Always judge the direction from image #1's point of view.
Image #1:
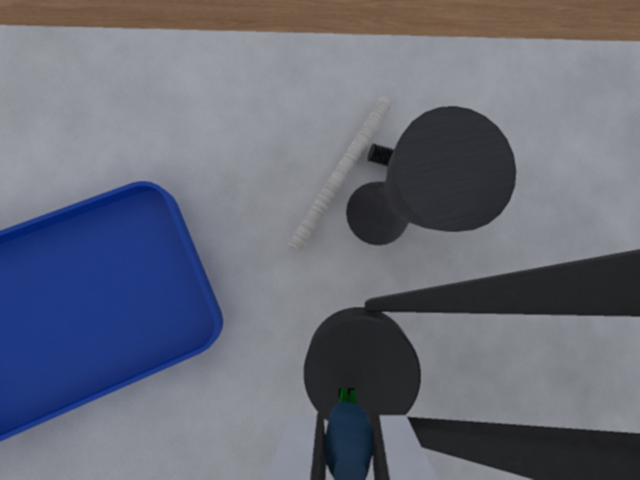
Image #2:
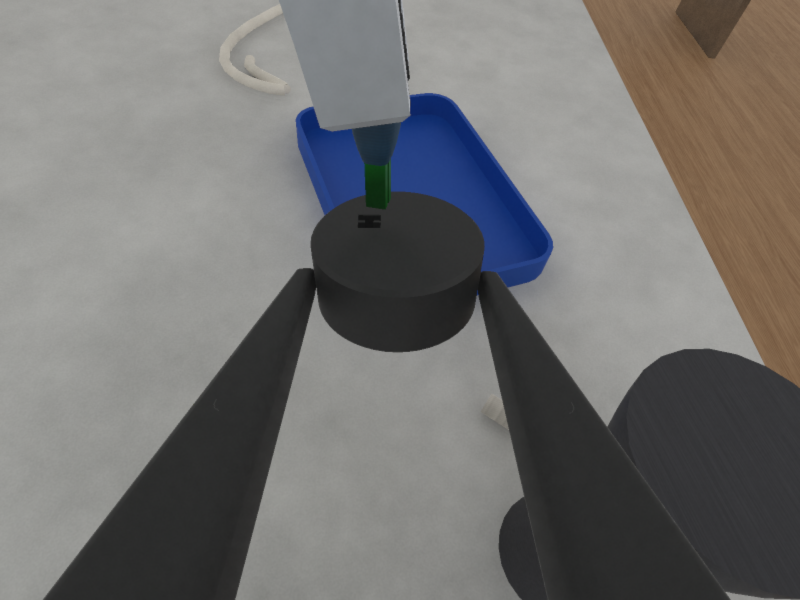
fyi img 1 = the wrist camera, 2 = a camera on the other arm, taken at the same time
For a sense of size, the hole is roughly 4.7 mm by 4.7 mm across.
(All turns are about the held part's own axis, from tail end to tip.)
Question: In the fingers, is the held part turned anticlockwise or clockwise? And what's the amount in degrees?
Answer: 13 degrees clockwise
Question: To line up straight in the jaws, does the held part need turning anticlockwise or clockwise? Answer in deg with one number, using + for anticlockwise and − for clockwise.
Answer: 13
